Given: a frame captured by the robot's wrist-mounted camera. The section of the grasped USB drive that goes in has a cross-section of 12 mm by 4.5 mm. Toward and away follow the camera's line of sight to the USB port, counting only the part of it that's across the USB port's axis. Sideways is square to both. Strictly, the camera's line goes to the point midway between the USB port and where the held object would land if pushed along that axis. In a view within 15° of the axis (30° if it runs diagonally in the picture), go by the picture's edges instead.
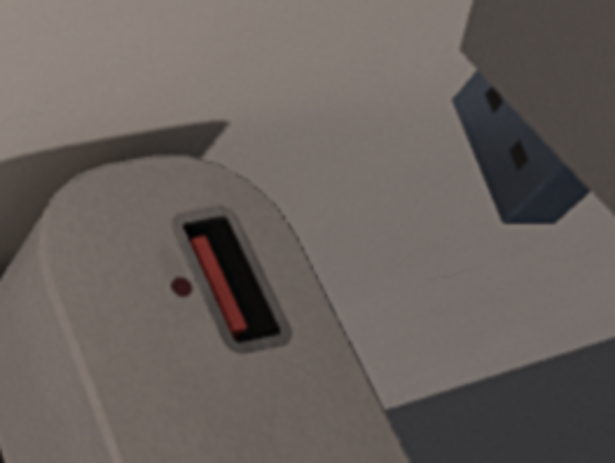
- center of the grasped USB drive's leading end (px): (500, 160)
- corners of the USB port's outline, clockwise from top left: (180, 223), (226, 214), (283, 334), (235, 344)
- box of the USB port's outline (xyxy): [180, 214, 283, 344]
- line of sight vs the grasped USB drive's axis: 41°
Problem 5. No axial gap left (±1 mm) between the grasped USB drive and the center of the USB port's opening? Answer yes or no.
no
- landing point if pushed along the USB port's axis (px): (362, 275)
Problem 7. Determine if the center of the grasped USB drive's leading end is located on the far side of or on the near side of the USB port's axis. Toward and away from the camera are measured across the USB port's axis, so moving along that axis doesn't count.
far side
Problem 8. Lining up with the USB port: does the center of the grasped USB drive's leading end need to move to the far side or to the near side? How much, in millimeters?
11 mm to the near side
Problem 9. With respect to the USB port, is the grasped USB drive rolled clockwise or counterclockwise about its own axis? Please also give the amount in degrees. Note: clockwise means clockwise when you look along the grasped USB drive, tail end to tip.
12° clockwise
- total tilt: 4°
